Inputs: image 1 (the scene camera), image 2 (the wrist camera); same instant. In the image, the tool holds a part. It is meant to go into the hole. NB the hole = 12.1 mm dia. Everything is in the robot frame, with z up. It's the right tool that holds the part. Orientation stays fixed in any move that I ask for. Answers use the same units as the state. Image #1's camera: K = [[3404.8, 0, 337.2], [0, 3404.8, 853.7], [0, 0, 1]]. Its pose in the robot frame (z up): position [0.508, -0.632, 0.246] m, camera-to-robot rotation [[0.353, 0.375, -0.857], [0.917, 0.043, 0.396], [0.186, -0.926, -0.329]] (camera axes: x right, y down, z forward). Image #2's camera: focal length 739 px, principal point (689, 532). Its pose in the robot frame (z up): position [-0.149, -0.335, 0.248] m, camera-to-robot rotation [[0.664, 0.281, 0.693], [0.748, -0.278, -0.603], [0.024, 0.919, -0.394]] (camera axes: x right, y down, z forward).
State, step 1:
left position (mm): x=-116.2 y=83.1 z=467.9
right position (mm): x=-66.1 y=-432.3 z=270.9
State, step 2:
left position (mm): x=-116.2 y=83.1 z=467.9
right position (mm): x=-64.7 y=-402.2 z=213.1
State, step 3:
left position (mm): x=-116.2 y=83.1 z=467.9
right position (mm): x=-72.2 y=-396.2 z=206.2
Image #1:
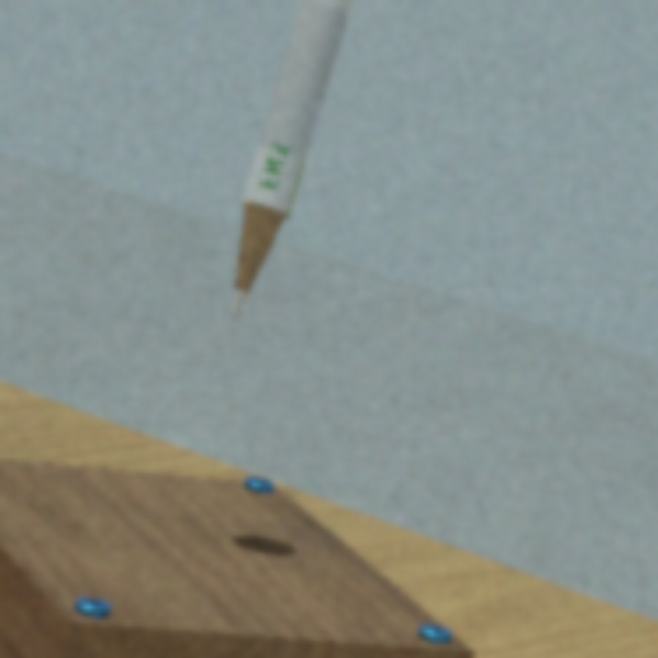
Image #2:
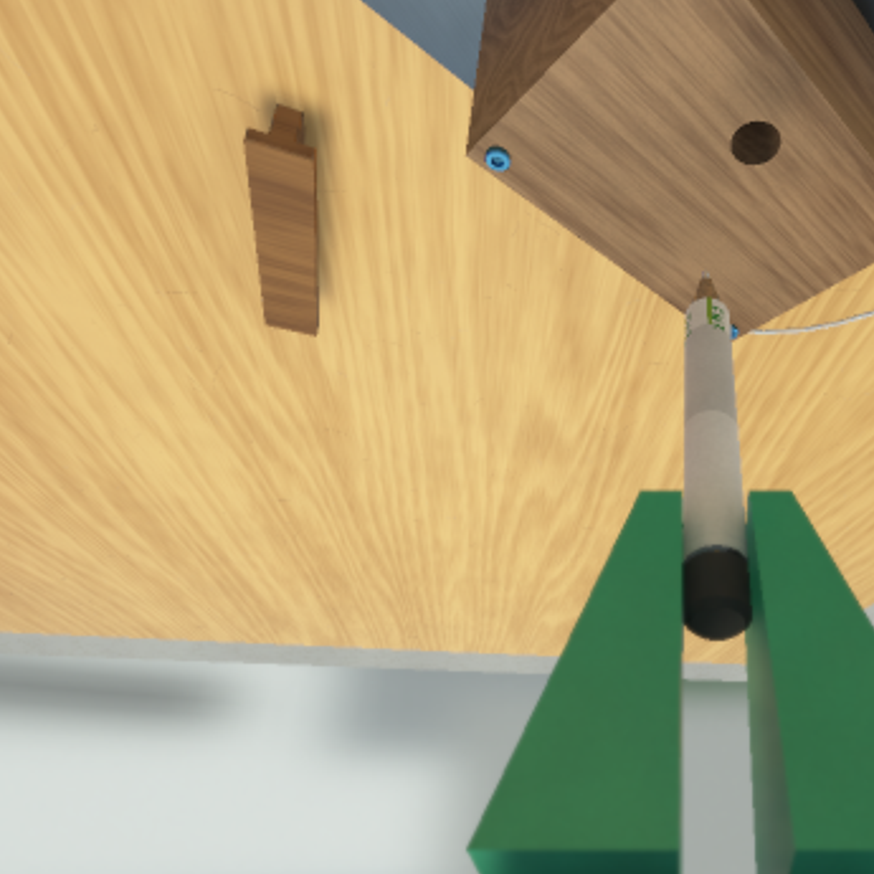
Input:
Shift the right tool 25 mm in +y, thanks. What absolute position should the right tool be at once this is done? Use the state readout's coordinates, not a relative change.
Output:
x=-72.2 y=-371.2 z=206.2
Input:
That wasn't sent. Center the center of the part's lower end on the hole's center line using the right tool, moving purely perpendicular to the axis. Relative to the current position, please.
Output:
x=8.3 y=10.3 z=0.0
